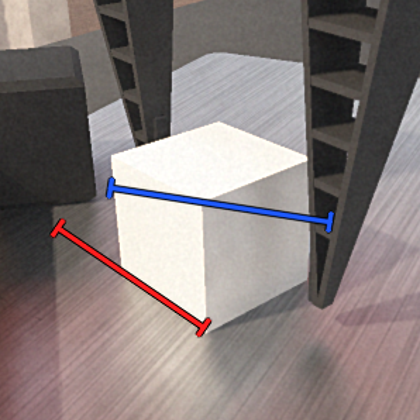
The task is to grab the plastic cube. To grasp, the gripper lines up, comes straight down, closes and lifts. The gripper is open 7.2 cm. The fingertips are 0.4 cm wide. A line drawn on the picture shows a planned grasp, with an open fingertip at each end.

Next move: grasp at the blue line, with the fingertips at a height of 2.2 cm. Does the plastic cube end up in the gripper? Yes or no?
Yes
